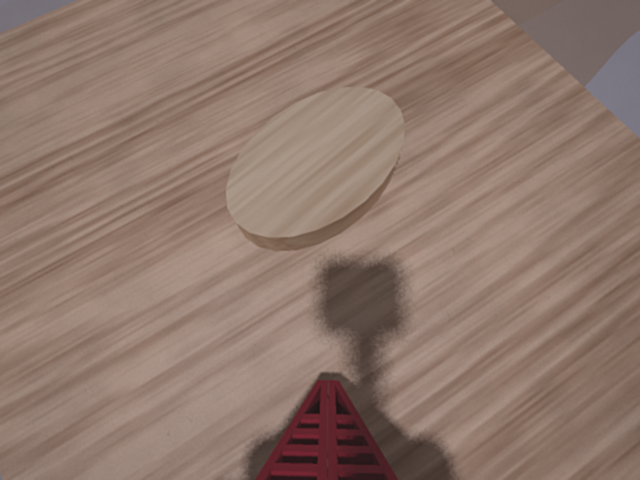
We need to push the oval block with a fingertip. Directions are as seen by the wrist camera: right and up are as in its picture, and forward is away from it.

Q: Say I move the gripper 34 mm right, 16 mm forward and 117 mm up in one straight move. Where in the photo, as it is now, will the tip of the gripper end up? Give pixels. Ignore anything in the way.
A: (402, 127)

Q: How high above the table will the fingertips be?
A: 33 mm

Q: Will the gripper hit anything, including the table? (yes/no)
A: no
